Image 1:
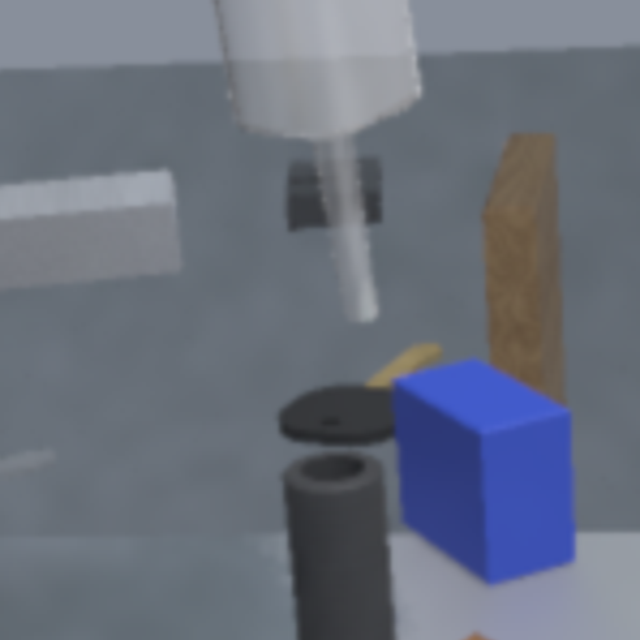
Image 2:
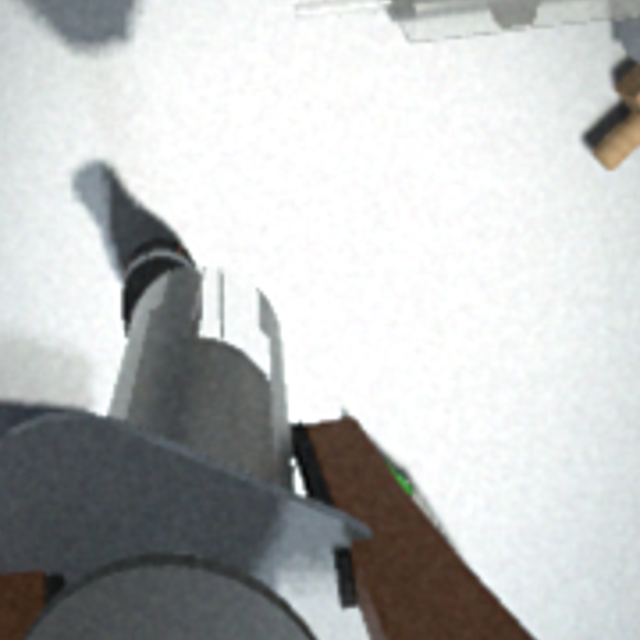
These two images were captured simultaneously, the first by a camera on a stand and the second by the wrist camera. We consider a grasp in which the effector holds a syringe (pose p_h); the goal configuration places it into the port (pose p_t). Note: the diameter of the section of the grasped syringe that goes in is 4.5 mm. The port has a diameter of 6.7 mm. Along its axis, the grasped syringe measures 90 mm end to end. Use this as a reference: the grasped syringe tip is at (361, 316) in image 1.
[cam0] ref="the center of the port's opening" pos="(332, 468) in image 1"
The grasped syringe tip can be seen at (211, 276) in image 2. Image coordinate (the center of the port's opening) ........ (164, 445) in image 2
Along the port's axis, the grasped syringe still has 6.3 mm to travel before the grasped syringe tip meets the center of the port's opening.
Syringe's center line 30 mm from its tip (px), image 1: (318, 49)
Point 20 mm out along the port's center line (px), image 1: (317, 277)
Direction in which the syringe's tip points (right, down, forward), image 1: [0.15, 0.89, 0.42]
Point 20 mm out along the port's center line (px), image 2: (165, 517)
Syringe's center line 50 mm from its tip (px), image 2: (197, 445)
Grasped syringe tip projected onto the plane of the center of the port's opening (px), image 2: (209, 262)
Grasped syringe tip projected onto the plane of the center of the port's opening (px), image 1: (365, 369)
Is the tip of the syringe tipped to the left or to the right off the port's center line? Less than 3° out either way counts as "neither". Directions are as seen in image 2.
Right
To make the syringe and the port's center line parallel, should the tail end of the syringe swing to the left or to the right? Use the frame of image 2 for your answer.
Right
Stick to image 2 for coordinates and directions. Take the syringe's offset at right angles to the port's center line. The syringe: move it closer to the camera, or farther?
Farther
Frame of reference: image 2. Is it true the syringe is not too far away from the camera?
Yes
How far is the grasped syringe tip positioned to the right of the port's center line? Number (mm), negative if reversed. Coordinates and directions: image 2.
9.1
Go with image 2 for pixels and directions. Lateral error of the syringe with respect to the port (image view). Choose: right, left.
Right
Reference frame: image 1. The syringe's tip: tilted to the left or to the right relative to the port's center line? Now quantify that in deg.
Right, 5°
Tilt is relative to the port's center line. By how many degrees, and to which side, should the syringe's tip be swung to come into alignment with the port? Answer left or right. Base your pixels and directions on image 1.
5 degrees, left
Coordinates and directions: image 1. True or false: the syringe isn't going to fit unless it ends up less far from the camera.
True
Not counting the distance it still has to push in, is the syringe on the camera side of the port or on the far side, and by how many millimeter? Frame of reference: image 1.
On the far side, 28.5 mm.
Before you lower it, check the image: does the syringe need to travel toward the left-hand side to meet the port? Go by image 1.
Yes
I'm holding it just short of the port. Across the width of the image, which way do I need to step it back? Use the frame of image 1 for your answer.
To the left.
